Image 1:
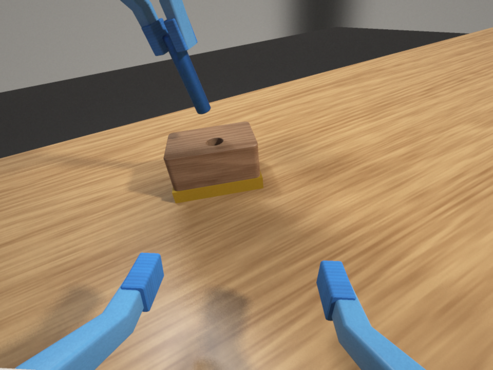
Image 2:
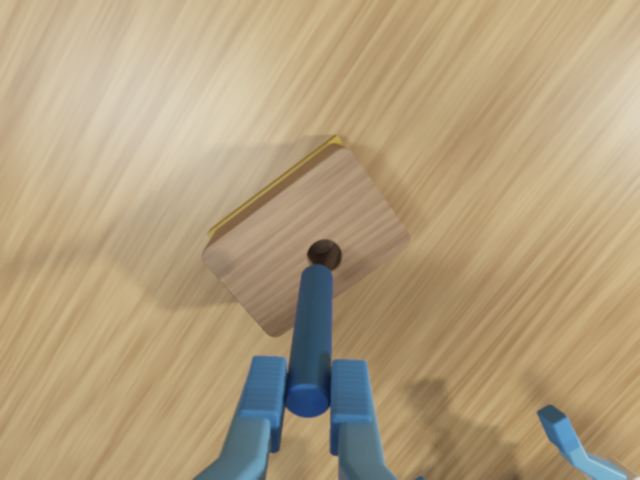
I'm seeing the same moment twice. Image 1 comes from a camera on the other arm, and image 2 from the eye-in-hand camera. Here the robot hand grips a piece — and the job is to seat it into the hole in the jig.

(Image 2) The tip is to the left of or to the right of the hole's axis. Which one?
Left
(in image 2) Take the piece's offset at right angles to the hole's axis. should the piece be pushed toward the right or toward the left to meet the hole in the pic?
toward the right
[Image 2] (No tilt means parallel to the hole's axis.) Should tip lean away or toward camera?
away
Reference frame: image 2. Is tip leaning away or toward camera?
toward
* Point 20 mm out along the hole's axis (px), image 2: (329, 274)
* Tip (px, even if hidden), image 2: (316, 277)
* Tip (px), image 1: (204, 110)
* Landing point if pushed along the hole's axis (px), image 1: (210, 140)
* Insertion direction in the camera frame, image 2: [-0.08, -0.28, 0.96]
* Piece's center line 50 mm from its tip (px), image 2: (307, 391)
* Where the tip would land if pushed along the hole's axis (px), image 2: (312, 254)
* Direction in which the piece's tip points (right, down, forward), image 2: [0.04, -0.46, 0.89]
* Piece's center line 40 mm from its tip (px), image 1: (180, 56)
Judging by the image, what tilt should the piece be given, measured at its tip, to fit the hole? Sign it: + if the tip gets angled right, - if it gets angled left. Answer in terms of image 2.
-9°
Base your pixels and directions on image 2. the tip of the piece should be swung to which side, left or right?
left
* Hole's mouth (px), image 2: (324, 256)
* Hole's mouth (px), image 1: (214, 141)
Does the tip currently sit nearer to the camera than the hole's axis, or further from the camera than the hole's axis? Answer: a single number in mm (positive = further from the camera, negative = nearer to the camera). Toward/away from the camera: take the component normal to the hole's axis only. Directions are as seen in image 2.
-1.8
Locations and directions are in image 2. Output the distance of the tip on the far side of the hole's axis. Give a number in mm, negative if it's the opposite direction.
-1.8
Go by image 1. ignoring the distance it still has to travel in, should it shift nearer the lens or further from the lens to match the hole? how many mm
nearer the lens, 3.5 mm
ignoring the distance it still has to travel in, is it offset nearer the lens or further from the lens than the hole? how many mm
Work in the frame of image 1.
further from the lens, 3.5 mm
